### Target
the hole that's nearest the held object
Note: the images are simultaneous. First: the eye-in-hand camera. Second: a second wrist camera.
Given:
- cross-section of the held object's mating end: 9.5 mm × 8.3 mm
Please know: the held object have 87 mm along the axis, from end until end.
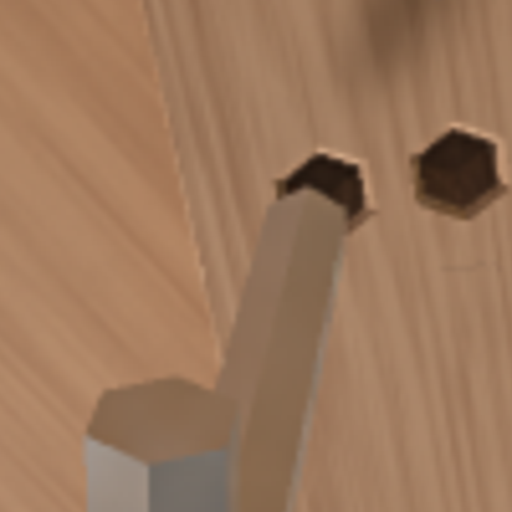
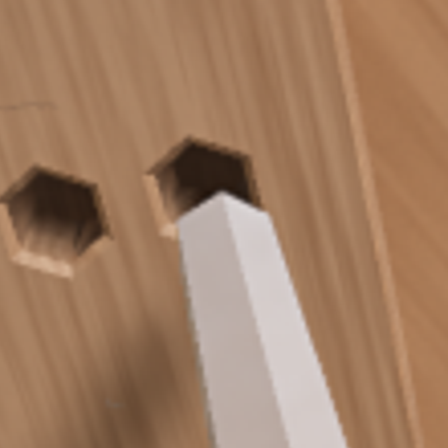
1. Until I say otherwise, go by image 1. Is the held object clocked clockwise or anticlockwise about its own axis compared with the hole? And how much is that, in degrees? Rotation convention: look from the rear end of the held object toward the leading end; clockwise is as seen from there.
clockwise, 11 degrees

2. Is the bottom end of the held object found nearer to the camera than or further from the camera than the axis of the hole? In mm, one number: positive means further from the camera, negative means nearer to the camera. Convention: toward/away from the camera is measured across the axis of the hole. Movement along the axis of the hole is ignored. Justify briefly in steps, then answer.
Image 1: leading end at (307, 225), hole at (325, 196)
Image 2: leading end at (223, 240), hole at (203, 194)
Let g be the gap along the axis, d the offset away from image 1's camera, and s the offset to the right in image 1
s ≈ -2.3 mm
In image 1 it looks 2.8 mm out along the axis: 0.4 g + 0.91 d + 0.01 s = 2.8
In image 2 it looks 3.6 mm out along the axis: 0.38 g - 0.86 d + 0.34 s = 3.6
Solving: g = 9.3 mm, d = -1.0 mm
=> -1.0

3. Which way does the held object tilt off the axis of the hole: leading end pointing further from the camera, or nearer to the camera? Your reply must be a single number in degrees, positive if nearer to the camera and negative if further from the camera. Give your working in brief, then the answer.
If it were straight, the held object would be seen about 25° from end-on
It's seen about 27° from end-on
Its rear end leans 27 - 25 = 2° further from the camera, so its leading end points nearer to the camera
=> 2

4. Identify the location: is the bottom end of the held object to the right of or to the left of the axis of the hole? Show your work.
Leading end at (307, 225), hole at (325, 196)
Gap along the axis ≈ 9.2 mm
Pushed straight in, it lands at (303, 190)
Its miss has a component of 21.2 px to the left
Scale that way ≈ 9.07 px/mm
Offset = 21.2 / 9.07 = 2.3 mm
=> left

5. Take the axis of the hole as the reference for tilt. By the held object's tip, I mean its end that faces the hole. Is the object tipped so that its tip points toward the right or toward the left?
Its tip points toward the right.

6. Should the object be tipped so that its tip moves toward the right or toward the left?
Its tip should move toward the left.
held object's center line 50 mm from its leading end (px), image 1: (240, 502)
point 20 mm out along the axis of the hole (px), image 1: (337, 276)
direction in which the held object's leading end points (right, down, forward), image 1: [0.16, -0.43, 0.89]
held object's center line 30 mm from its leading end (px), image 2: (260, 389)
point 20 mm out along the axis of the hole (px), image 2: (185, 284)
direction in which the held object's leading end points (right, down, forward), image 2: [-0.16, -0.50, 0.85]
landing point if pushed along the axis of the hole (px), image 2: (229, 201)
